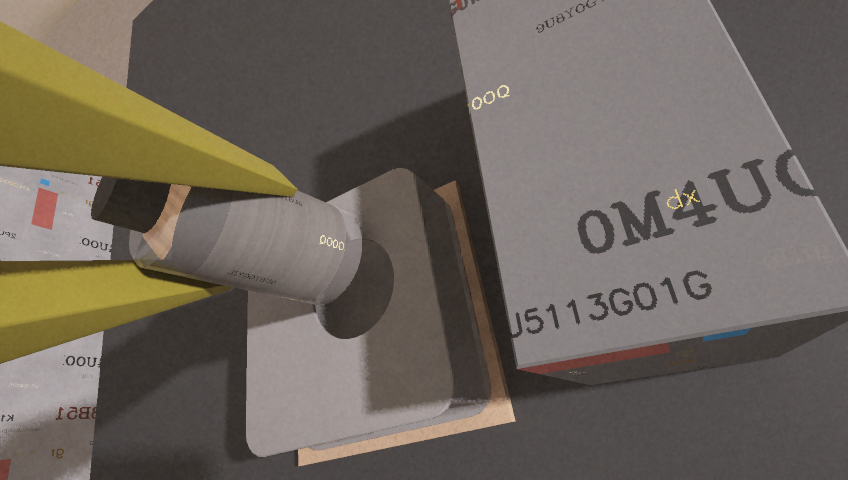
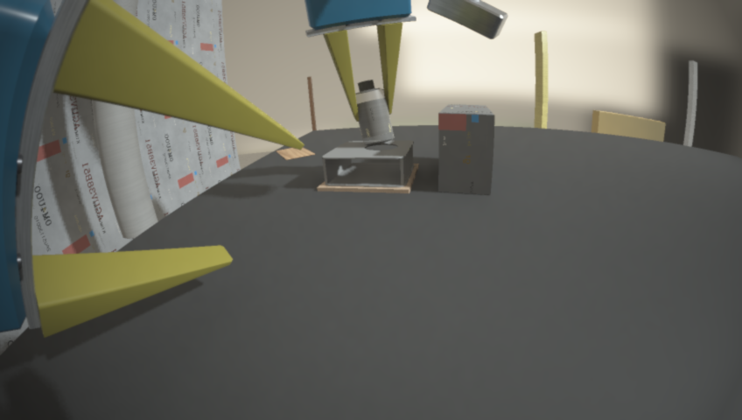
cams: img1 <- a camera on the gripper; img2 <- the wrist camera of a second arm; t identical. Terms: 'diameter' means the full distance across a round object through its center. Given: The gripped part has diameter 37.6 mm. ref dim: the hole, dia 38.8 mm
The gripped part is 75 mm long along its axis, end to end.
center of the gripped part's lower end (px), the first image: [332, 258]
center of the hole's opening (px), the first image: [351, 287]
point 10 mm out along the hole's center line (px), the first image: [333, 280]
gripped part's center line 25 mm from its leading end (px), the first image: [275, 239]
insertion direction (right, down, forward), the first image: [0.48, 0.31, 0.82]
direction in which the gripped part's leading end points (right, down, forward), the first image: [0.63, 0.28, 0.72]
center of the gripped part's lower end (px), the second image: [379, 142]
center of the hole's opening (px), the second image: [381, 146]
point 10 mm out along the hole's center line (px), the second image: [380, 138]
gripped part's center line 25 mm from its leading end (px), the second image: [374, 122]
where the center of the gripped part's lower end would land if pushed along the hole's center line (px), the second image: [379, 144]
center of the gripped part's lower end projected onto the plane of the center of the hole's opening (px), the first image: [337, 260]
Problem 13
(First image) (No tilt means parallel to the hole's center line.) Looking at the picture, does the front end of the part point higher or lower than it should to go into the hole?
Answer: higher
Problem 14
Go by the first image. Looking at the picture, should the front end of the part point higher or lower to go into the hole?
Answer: lower
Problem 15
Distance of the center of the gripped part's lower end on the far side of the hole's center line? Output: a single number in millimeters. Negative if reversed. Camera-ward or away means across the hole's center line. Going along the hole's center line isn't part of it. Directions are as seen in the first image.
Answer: 12
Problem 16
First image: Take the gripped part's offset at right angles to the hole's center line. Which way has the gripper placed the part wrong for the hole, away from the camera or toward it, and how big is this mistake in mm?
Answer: Away from the camera, 12 mm.
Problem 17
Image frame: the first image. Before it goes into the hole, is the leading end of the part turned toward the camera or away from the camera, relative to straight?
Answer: toward
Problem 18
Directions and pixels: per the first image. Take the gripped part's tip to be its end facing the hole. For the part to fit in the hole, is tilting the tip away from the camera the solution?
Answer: Yes
